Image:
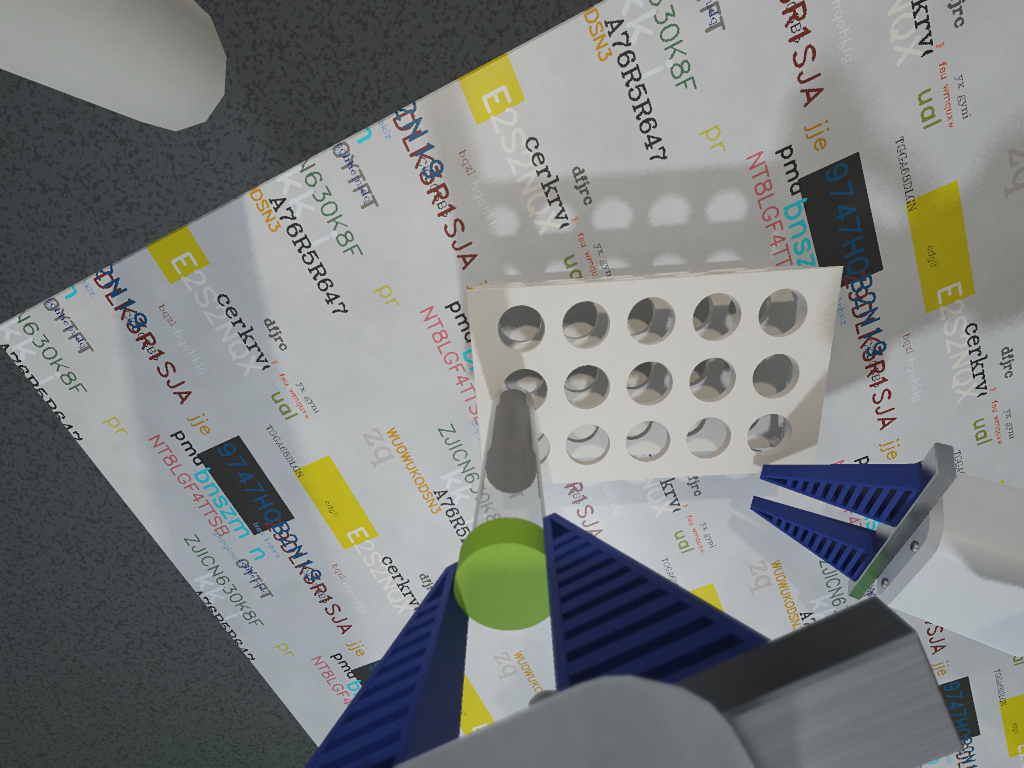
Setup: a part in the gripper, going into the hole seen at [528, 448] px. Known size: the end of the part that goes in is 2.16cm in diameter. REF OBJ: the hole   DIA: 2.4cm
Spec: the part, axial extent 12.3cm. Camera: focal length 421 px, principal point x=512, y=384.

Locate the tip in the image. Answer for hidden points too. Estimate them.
x=512, y=404

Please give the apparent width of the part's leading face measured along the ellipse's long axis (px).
38

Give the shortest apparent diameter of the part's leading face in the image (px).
35

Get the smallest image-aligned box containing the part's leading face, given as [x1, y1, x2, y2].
[494, 386, 531, 421]

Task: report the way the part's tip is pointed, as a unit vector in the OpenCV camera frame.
[0.01, -0.31, 0.95]

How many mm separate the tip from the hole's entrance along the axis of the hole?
4.6 mm

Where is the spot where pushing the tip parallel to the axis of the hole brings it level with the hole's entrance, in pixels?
x=512, y=401

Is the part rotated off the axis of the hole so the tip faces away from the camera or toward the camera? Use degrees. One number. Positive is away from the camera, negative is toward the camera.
-2

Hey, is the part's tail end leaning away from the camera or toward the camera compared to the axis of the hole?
Away

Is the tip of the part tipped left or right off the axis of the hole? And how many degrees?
0 deg

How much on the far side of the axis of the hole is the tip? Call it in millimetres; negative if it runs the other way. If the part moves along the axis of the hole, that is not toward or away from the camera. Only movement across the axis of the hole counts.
-26.8

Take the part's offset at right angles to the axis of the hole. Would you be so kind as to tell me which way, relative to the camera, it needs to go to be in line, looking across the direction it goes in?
Away from the camera

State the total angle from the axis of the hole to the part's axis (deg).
2
